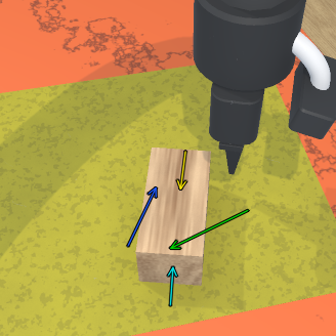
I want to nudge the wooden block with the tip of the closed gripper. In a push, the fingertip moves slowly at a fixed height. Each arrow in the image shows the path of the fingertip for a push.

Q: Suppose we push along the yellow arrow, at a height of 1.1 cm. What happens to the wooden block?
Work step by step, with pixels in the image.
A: The push goes from (185, 151) to (180, 189).
In the image, it goes mostly down.
The center of mass is at (175, 214). Projected to the push's height, it's at (176, 222).
The push's line passes through the center of mass.
Pushing down, through the center of mass, slides it with almost no turn.
Answer: It slides along with almost no turn.
